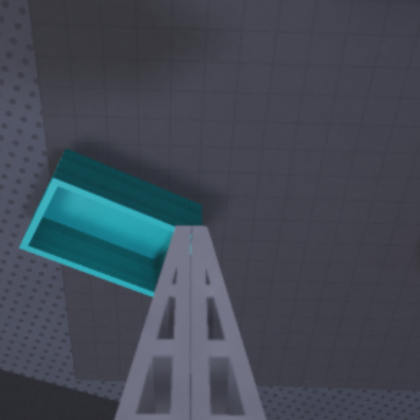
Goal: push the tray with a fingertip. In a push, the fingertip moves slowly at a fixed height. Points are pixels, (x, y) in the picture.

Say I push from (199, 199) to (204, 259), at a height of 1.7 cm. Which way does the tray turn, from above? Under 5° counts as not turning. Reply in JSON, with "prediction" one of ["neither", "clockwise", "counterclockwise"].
{"prediction": "clockwise"}
